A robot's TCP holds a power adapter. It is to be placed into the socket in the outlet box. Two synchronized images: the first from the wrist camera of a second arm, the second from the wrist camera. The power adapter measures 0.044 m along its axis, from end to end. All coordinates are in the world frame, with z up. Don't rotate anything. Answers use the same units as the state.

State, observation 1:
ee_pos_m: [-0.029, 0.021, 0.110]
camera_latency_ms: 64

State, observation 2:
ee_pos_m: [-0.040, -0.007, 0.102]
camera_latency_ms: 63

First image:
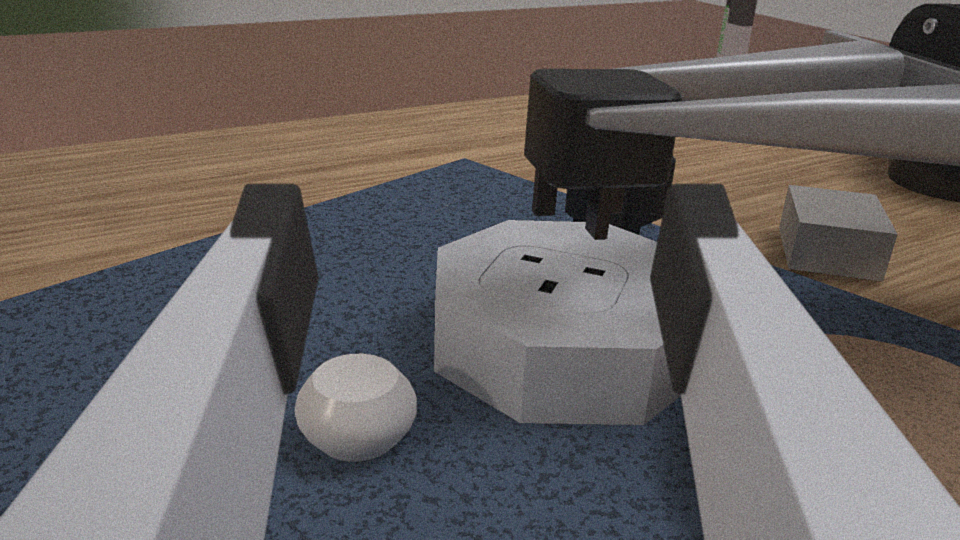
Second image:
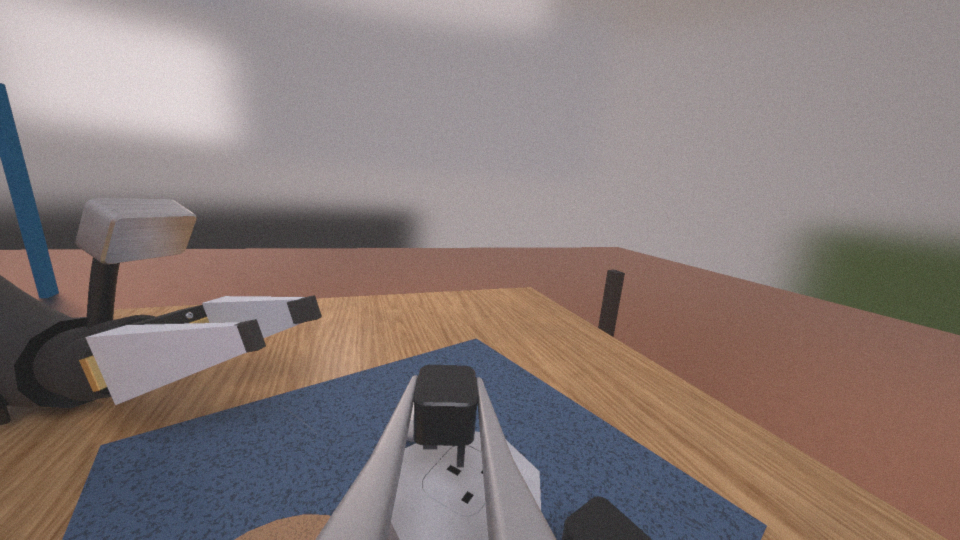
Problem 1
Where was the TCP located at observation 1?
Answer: [-0.029, 0.021, 0.110]

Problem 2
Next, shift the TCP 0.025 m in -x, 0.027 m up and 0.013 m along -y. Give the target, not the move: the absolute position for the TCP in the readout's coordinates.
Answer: [-0.065, -0.020, 0.129]

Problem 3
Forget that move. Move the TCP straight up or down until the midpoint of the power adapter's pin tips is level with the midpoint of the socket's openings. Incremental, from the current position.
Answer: [0.000, 0.000, -0.024]
